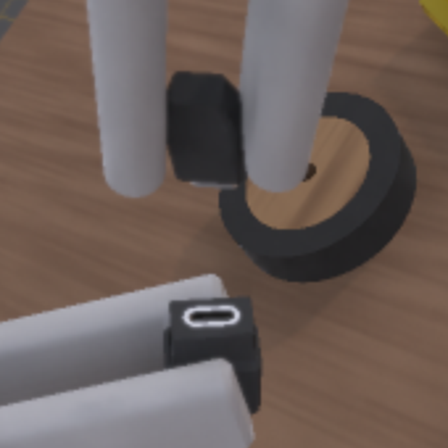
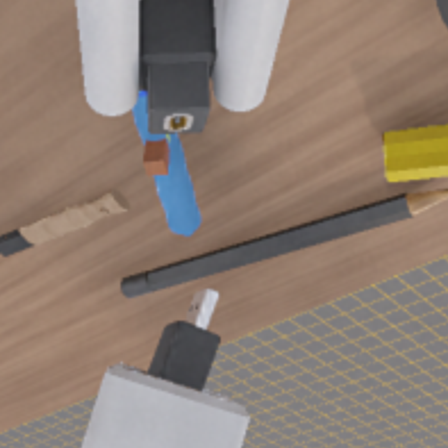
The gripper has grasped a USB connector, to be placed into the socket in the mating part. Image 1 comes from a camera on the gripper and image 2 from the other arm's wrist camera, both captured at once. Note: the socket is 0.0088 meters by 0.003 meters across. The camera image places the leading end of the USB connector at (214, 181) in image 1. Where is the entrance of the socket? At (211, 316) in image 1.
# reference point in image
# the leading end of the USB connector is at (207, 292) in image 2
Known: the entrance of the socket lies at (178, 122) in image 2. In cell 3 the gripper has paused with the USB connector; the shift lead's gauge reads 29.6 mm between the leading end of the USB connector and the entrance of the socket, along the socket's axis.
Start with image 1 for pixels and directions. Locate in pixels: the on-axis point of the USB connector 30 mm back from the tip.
(197, 88)

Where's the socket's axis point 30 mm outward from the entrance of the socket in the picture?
(210, 194)

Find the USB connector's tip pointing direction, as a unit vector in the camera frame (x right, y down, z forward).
[0.08, 0.27, 0.96]

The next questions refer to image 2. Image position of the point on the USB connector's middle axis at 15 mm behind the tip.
(176, 374)

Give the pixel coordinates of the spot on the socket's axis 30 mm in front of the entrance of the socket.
(186, 295)

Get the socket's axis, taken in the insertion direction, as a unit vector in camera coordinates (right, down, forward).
[-0.05, -0.99, 0.11]

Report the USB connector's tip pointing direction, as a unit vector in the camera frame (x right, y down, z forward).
[0.35, -0.91, 0.23]

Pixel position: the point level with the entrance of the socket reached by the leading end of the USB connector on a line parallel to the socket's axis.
(198, 123)

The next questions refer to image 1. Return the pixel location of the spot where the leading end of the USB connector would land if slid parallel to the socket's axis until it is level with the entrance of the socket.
(215, 302)

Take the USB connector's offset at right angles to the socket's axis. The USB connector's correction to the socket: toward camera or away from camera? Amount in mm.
Toward camera, 3.7 mm.

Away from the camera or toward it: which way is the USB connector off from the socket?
away

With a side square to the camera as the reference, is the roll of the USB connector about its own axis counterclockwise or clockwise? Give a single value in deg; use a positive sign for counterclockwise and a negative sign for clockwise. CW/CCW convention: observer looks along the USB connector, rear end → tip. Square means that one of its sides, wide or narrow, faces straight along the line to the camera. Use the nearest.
-17

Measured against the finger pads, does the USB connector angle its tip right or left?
Right

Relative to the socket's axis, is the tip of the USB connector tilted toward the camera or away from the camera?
Away

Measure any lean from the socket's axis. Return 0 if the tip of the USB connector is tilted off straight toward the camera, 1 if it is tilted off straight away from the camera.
1

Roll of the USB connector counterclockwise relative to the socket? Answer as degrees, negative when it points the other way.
-12

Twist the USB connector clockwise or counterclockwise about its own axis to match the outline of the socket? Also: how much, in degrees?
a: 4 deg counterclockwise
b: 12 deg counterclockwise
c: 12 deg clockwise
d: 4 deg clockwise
b

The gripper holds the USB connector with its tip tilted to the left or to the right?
The tip is tilted to the right.

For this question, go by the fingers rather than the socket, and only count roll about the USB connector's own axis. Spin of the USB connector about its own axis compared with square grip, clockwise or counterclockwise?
Clockwise
